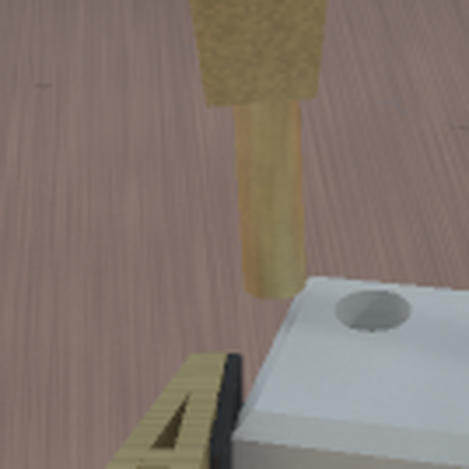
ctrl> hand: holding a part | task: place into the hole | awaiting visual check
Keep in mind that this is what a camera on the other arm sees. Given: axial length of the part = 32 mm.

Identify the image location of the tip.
[274, 283]
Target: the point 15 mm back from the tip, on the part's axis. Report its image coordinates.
[269, 161]
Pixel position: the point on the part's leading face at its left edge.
[243, 284]
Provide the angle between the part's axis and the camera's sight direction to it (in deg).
59
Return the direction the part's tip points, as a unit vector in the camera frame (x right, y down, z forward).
[0.01, 0.91, 0.41]
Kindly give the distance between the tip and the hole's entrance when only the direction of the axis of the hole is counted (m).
0.0025
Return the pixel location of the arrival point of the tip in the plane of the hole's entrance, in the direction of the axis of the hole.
[275, 302]
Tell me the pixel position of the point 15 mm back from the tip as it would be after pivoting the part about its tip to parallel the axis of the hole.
[269, 161]
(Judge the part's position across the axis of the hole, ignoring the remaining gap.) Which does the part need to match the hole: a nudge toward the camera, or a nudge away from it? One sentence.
It needs a nudge toward the camera.
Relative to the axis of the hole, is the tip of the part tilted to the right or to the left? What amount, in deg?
0°
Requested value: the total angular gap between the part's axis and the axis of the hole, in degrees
0
